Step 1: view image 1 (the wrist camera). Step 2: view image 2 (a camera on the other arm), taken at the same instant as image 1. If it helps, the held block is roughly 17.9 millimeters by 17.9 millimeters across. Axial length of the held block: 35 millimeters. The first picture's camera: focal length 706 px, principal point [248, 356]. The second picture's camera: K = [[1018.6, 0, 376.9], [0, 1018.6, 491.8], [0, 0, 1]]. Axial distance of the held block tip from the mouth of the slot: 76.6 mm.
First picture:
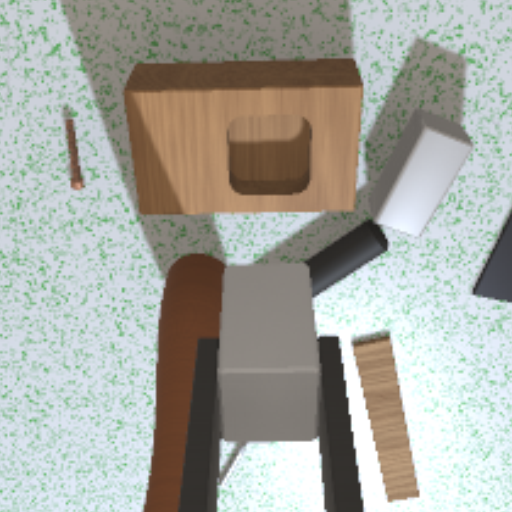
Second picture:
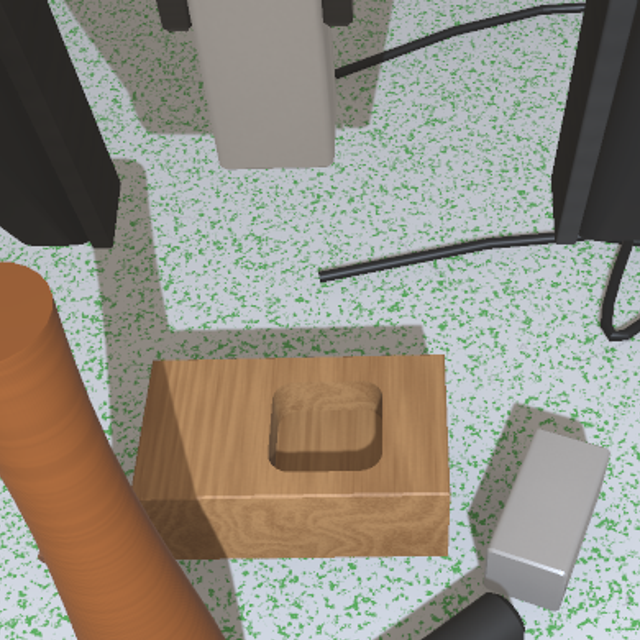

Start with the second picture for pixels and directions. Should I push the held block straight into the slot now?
Yes. It's lined up and straight, so slide it straight in.

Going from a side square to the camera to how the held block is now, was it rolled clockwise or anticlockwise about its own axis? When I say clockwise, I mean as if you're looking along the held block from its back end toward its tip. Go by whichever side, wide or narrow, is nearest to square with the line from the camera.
Clockwise
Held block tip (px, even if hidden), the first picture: [266, 298]
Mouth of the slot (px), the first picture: [269, 156]
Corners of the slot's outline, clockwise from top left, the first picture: [225, 116], [312, 114], [309, 194], [229, 195]
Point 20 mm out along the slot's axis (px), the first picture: [270, 185]
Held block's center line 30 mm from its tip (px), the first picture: [269, 389]
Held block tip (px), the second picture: [279, 134]
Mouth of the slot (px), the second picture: [326, 425]
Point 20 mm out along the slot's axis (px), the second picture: [318, 366]
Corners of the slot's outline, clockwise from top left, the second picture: [273, 382], [382, 380], [382, 470], [266, 472]
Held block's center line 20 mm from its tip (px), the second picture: [264, 16]
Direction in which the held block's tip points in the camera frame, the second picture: [0.03, 0.55, 0.83]
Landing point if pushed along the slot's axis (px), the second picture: [320, 425]
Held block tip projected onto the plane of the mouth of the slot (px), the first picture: [265, 156]
